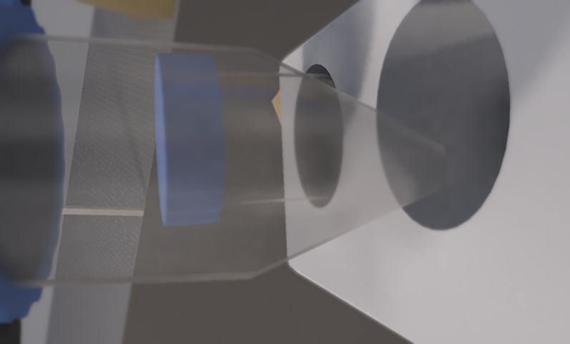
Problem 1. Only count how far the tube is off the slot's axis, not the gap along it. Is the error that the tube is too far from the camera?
No
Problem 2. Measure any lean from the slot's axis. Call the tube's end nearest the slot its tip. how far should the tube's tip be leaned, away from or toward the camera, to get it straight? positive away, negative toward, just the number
+6°
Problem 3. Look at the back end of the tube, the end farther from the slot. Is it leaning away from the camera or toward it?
Away
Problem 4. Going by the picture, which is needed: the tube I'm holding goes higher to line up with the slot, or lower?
higher
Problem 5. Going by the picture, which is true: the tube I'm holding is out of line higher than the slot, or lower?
lower
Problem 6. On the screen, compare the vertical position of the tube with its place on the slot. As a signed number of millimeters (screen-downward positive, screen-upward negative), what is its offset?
+6.3 mm
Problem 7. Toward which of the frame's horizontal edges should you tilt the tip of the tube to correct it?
Toward the top edge
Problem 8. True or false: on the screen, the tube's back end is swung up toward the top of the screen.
True
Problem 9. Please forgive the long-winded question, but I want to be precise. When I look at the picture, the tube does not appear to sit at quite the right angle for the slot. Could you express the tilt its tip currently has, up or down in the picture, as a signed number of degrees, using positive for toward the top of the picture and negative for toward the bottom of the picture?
-3°
